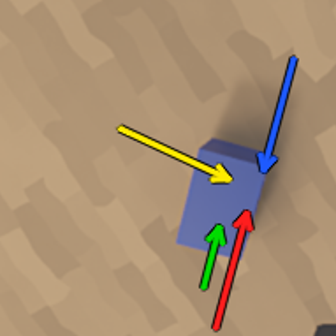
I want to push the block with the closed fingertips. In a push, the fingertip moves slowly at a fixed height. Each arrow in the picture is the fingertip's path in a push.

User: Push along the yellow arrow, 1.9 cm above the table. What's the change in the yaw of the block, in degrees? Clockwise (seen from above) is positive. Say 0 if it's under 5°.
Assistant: 47
